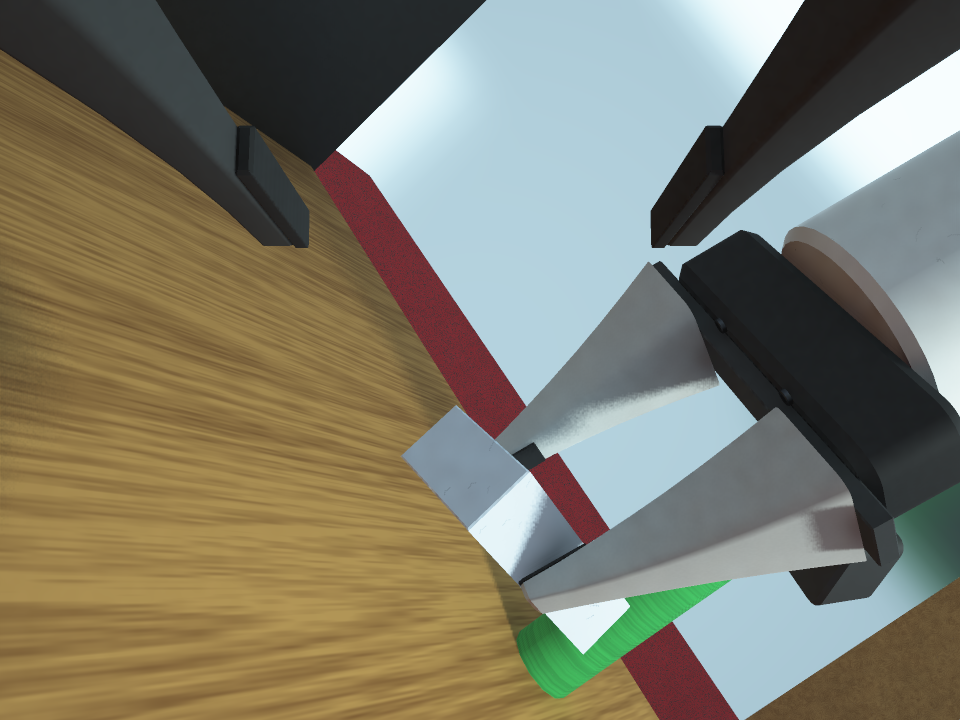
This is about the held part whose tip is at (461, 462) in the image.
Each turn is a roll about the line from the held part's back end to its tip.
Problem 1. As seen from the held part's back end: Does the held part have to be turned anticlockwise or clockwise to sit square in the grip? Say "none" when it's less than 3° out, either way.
Anticlockwise

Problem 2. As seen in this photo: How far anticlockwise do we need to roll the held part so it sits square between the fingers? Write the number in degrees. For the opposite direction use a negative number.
-17
